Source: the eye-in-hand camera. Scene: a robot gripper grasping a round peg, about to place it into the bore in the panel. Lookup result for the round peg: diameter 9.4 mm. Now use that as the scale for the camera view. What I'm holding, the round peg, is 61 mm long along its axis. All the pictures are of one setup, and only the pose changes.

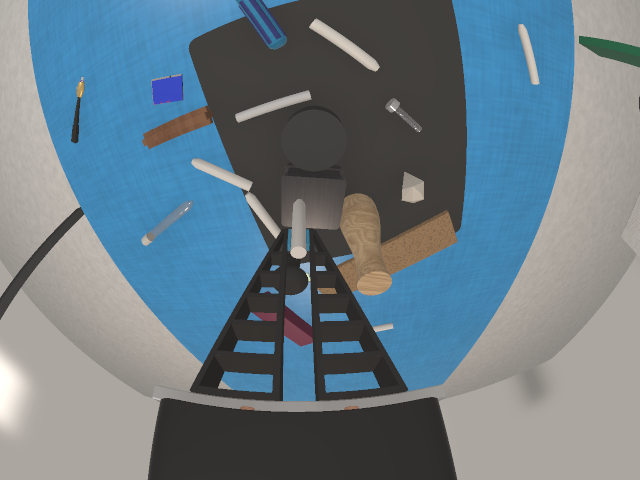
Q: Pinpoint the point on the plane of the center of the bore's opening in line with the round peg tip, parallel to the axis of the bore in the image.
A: (299, 198)

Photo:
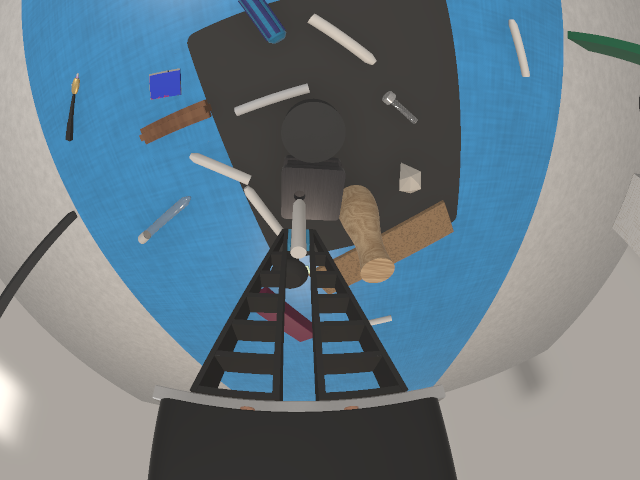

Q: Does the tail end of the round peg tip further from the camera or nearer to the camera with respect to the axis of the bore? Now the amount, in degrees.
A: 0 deg

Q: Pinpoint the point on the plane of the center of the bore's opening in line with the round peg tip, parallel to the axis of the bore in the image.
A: (299, 195)

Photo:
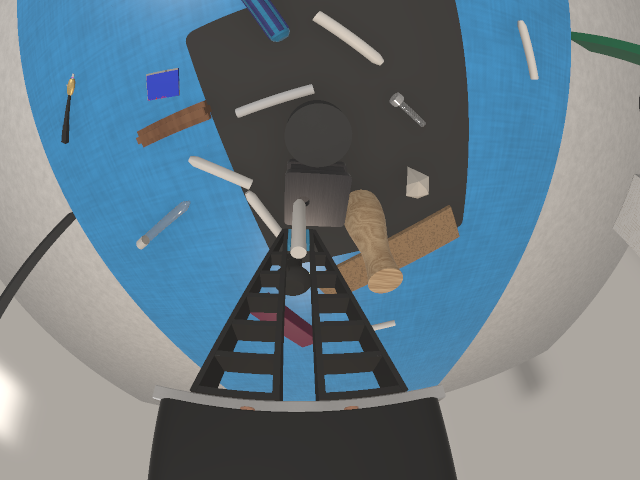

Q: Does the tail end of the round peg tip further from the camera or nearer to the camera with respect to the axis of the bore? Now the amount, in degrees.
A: 0 deg

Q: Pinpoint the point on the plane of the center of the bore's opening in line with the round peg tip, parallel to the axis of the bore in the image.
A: (299, 201)

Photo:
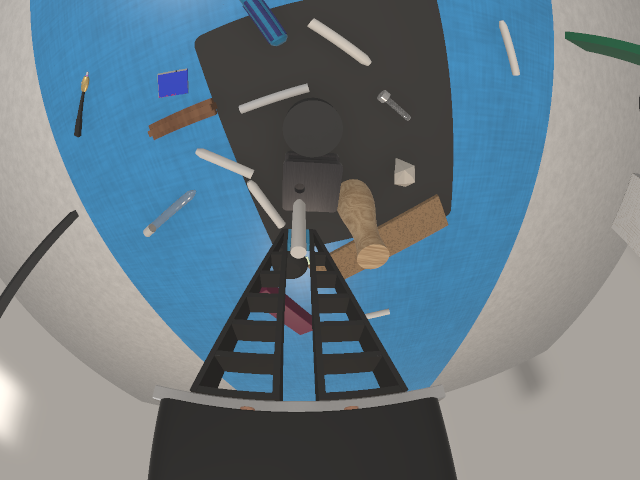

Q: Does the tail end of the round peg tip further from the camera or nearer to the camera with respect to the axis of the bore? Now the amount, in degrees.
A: 0 deg

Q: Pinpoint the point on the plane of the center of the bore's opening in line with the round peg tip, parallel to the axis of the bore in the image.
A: (299, 188)

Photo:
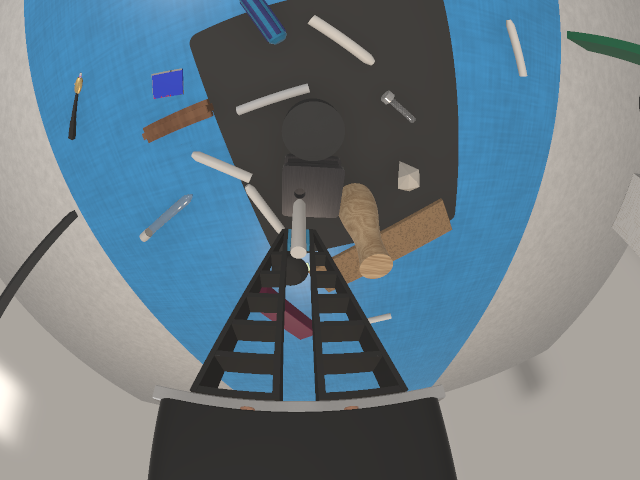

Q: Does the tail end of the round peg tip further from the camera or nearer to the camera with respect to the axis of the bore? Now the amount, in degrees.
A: 0 deg

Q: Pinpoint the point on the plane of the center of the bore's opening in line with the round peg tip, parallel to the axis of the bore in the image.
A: (299, 193)

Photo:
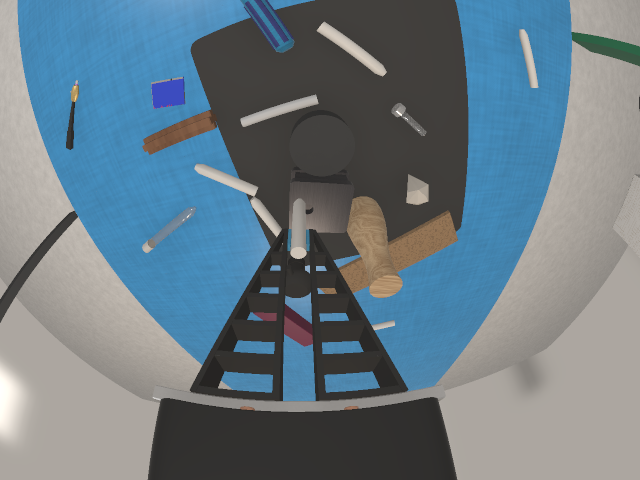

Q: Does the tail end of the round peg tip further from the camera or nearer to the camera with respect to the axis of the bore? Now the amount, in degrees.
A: 0 deg

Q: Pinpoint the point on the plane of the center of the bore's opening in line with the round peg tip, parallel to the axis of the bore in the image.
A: (299, 199)

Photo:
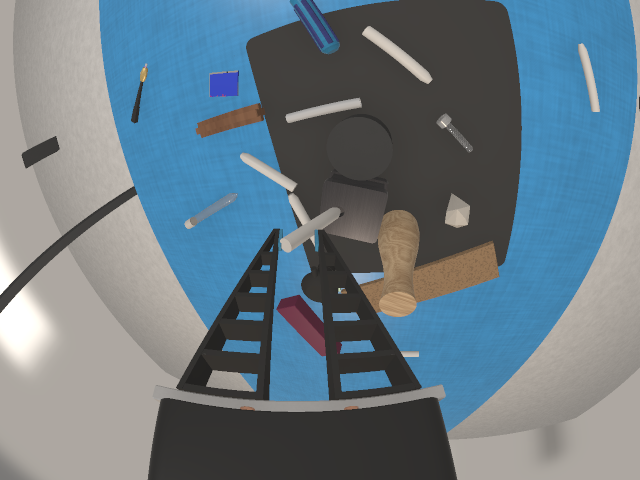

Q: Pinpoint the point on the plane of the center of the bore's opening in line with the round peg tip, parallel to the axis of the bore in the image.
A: (339, 207)

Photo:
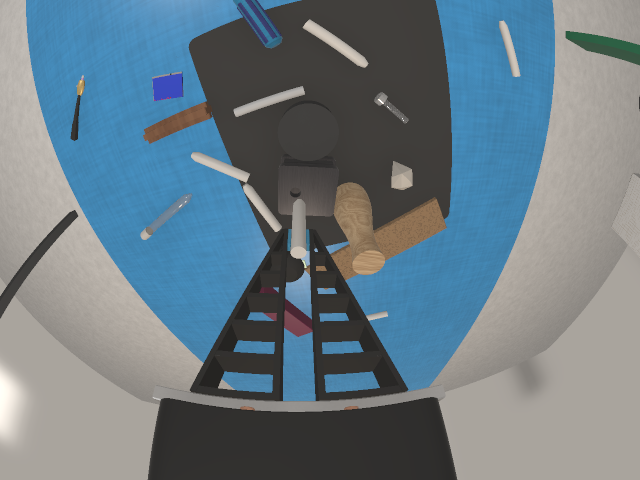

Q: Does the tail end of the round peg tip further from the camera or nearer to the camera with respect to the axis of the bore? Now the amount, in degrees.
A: 0 deg

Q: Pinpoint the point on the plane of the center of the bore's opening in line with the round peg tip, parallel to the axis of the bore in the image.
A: (299, 189)
